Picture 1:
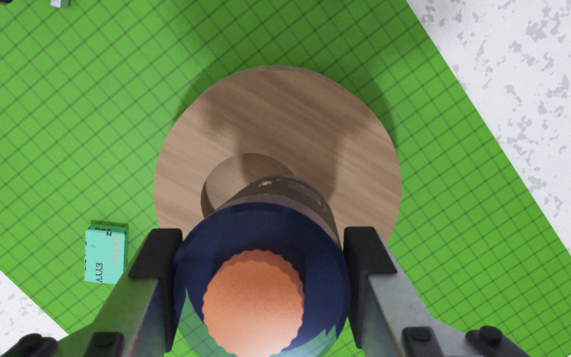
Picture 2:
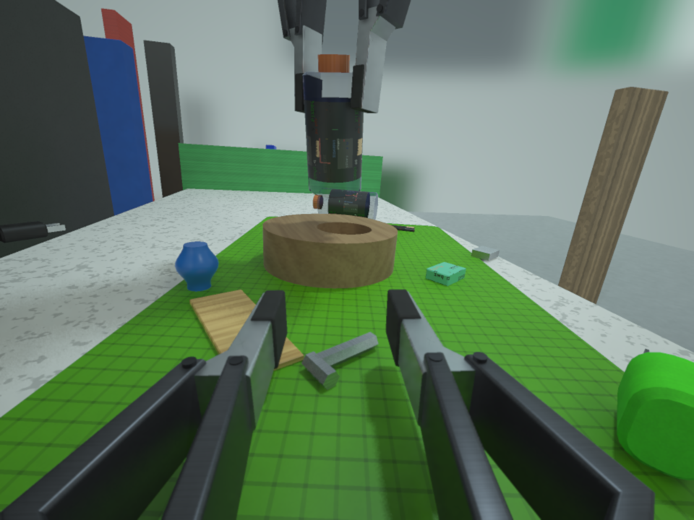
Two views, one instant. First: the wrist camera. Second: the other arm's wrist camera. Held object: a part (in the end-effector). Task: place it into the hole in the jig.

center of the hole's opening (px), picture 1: (251, 202)
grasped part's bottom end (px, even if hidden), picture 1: (280, 227)
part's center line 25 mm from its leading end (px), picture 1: (276, 239)
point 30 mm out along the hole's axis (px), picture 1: (250, 223)
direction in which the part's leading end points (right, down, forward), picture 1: [0.07, -0.09, 0.99]
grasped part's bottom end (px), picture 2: (334, 189)
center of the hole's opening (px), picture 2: (344, 227)
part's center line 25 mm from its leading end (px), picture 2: (334, 163)
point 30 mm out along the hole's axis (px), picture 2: (346, 197)
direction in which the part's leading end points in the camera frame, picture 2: [-0.01, 0.86, 0.52]
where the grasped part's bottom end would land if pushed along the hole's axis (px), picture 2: (333, 225)
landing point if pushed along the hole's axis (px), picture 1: (278, 202)
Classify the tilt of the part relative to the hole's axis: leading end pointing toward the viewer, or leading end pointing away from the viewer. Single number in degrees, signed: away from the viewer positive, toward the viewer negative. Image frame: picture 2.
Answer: 13
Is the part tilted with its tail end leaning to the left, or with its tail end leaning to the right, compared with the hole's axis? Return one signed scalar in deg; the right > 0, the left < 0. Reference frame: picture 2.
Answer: -3
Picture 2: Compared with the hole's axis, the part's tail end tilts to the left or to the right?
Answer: left
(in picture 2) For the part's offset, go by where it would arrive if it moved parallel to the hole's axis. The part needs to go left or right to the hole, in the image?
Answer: Right
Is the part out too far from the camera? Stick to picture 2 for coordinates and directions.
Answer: Yes
